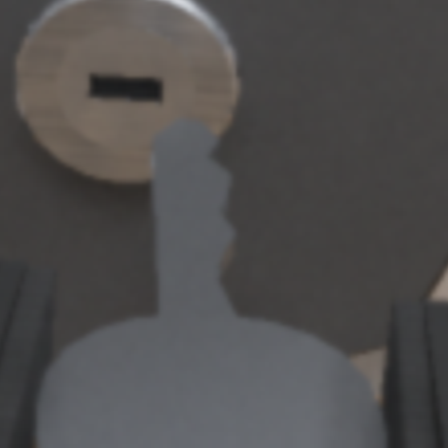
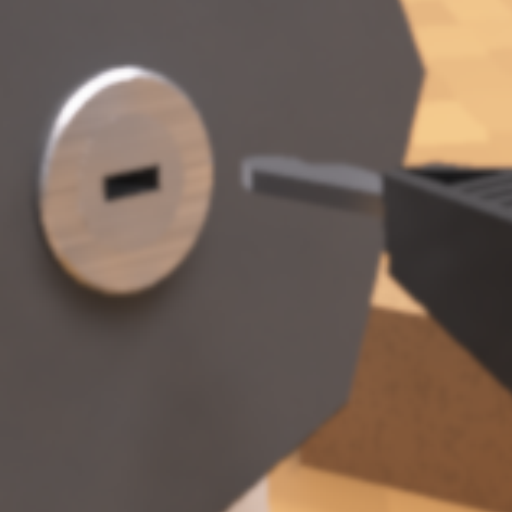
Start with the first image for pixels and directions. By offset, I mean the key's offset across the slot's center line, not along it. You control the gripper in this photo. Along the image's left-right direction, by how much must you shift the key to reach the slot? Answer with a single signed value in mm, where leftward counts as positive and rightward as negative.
+6 mm
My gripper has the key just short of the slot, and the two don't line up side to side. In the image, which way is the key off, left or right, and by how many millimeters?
Right, 6 mm
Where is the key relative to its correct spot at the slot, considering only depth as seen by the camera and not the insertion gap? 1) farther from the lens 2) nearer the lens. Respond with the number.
2
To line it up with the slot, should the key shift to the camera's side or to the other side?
the other side
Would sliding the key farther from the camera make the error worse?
No
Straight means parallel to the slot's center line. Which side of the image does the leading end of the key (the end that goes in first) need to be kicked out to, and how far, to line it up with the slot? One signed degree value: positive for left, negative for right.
-4°
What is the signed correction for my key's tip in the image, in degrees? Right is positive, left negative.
4°
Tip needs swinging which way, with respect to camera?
Away from the camera.
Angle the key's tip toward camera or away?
away
